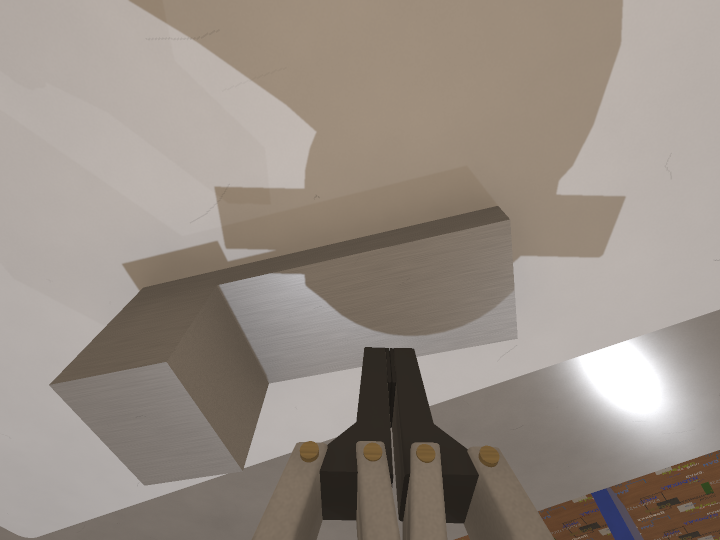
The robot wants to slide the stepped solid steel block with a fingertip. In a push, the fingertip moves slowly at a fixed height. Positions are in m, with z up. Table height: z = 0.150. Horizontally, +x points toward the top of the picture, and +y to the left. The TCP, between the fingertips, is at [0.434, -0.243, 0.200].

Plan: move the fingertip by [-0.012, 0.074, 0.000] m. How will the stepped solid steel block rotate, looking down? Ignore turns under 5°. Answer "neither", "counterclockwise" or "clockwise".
neither

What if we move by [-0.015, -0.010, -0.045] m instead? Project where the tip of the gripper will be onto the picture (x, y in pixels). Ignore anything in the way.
[402, 324]

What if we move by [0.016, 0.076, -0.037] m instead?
[200, 275]
